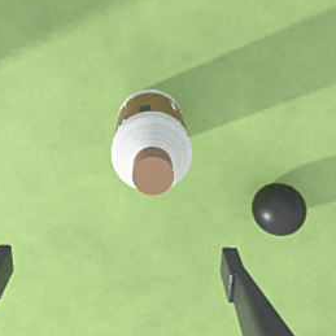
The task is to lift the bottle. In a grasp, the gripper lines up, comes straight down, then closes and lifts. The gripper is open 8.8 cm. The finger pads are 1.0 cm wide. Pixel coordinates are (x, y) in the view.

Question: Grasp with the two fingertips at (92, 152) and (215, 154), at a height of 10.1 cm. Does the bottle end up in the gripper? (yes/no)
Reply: yes
